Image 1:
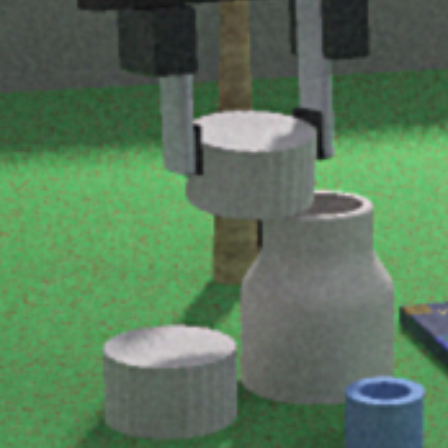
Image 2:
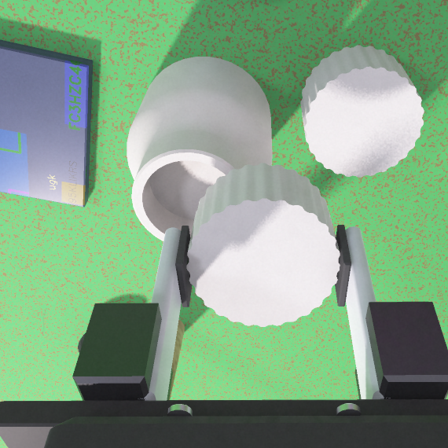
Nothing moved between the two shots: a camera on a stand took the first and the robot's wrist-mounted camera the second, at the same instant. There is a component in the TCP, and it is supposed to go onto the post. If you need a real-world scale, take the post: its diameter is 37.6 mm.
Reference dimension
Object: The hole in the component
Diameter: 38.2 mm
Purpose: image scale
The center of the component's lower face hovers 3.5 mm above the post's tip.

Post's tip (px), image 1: (317, 203)
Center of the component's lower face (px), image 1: (249, 197)
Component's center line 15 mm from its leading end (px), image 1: (251, 155)
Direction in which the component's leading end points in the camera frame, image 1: [-0.05, 0.96, 0.28]
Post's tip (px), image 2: (191, 203)
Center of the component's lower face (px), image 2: (262, 226)
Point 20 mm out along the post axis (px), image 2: (183, 241)
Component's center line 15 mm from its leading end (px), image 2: (263, 251)
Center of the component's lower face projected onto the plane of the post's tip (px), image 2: (262, 220)
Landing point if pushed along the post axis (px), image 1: (249, 207)

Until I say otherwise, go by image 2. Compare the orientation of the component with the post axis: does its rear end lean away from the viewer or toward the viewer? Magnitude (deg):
6.1 degrees toward

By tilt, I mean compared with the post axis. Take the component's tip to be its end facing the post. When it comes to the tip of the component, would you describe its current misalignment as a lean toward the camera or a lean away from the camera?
Away

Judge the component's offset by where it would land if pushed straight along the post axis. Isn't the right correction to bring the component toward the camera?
Yes

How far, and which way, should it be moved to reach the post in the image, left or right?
23 mm left

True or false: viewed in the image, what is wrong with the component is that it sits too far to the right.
True

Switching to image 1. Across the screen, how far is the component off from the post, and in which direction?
23 mm to the left

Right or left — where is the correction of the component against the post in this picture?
Right
